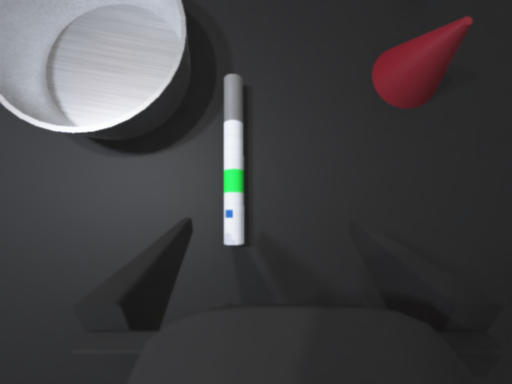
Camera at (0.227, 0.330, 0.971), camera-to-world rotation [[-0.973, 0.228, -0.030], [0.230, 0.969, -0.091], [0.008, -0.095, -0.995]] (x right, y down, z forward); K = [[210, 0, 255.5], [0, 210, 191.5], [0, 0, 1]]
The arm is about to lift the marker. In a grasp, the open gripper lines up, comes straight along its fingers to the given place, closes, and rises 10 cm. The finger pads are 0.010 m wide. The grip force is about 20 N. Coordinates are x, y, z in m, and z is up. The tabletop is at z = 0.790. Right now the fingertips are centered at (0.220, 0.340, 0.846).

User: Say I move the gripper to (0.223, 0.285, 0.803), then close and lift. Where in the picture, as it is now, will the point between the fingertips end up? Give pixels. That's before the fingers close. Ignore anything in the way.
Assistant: (247, 156)

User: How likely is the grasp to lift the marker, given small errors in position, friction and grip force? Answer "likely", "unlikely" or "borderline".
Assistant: borderline

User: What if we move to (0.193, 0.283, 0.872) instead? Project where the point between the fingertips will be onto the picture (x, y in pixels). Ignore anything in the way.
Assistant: (300, 102)

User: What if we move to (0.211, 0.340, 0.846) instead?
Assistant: (285, 221)

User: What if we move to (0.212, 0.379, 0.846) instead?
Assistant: (300, 288)

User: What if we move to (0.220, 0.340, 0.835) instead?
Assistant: (269, 224)

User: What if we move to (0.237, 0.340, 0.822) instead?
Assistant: (244, 228)

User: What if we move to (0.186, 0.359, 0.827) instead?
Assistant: (323, 239)

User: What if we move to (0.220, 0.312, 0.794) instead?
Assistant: (258, 188)
